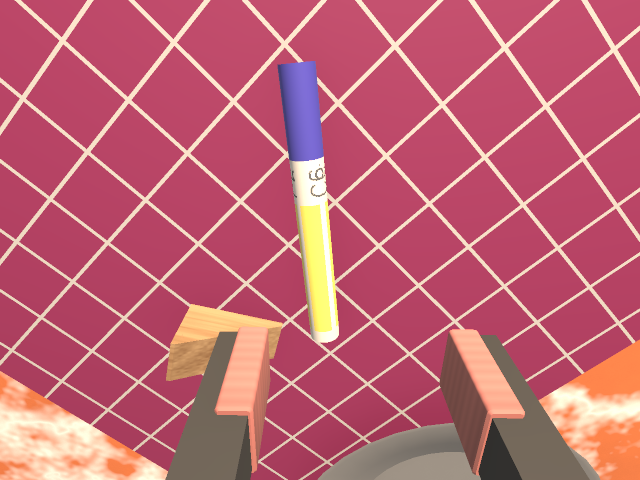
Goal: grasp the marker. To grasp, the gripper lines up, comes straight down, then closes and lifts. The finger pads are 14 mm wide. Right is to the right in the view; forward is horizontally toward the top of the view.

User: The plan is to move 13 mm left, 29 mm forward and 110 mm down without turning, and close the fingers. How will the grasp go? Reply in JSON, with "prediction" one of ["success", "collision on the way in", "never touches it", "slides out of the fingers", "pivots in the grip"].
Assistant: {"prediction": "success"}
